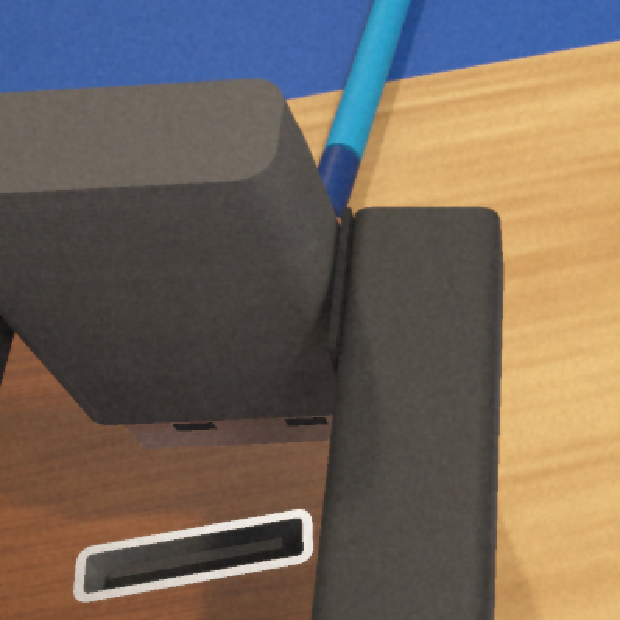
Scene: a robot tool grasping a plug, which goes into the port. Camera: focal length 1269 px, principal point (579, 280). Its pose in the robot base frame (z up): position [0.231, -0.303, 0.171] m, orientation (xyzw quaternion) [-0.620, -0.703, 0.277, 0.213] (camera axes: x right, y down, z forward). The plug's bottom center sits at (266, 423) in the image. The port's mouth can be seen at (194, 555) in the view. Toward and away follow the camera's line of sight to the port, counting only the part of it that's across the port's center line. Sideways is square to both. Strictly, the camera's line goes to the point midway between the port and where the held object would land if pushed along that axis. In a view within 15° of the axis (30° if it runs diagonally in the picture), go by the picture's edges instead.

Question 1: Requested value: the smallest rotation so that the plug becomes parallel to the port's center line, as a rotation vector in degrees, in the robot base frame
[0, -8, 0]
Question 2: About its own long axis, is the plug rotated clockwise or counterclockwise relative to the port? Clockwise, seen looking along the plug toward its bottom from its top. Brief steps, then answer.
Across its bottom, its midline runs from (145, 428) to (388, 417)
Matched to the port, that would run from (143, 447) to (388, 399)
So it's rolled about 10° clockwise
=> clockwise
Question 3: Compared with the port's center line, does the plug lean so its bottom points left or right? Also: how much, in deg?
right, 5°
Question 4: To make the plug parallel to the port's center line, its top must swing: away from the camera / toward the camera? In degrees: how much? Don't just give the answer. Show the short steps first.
Bottom at (266, 423)
50 mm back along its center line: (89, 137)
If it were straight, that would be at (123, 71)
The difference has a component of 44.2 px toward the camera
At about 7.95 px/mm, that's 44.2 / 7.95 = 5.6 mm
Its top leans asin(5.6 / 50) = 6° that way, so its bottom points away from the camera
=> away, 6°
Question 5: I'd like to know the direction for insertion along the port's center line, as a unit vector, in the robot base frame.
[0.00, 0.00, -1.00]
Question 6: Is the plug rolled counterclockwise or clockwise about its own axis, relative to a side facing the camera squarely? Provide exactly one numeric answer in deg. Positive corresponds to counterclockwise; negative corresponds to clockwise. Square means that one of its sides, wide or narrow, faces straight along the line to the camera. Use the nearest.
-34
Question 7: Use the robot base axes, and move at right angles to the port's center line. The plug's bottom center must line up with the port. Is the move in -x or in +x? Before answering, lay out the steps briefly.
Move right ≈ -13.7 mm, along [-0.63, 0.78, 0.00]
Move away from the camera ≈ 7.5 mm, along [-0.78, -0.63, 0.00]
x: -13.7 × -0.63 + 7.5 × -0.78 = 2.8 mm
=> +x
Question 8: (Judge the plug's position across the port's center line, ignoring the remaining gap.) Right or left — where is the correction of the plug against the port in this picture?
Left
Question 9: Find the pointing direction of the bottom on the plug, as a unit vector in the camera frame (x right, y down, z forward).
[0.07, 0.54, 0.84]
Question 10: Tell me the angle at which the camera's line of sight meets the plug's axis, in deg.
31°
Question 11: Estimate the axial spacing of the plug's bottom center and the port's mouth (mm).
27.9 mm
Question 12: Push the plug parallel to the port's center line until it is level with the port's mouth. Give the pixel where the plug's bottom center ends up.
(317, 548)
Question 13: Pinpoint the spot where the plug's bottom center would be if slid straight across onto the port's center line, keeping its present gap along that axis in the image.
(125, 431)
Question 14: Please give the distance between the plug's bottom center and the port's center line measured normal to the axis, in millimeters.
15.7 mm
